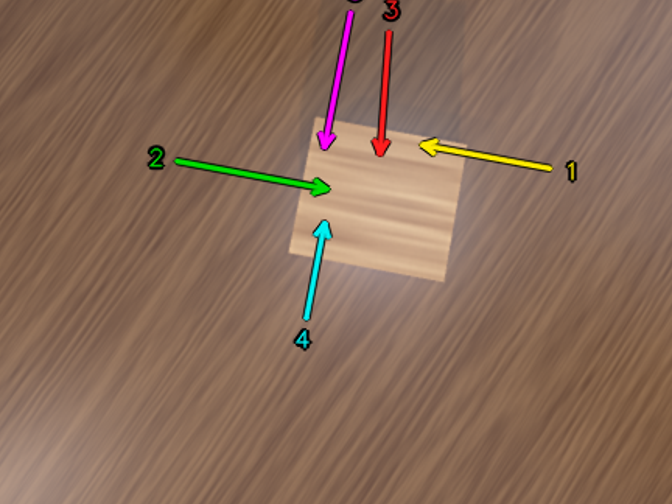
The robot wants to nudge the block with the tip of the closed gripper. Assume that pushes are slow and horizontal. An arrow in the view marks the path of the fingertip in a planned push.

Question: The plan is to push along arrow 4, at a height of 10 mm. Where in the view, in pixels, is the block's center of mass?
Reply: (378, 198)

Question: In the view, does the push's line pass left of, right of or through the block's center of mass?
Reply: Left of it

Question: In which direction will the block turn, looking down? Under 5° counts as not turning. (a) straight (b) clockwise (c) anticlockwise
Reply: b
